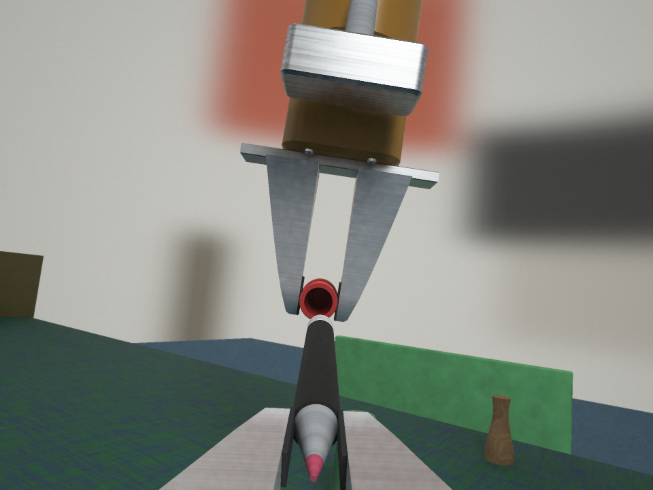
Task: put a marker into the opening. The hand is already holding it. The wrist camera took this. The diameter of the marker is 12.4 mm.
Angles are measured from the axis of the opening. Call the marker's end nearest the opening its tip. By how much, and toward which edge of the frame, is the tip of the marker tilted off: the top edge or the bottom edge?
6° toward the top edge
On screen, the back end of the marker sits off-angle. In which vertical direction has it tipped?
Down
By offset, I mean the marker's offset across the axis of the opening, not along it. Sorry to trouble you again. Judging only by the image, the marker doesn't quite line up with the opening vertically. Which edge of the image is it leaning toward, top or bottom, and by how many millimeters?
Bottom, 11.5 mm
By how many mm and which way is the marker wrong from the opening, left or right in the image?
1.2 mm right
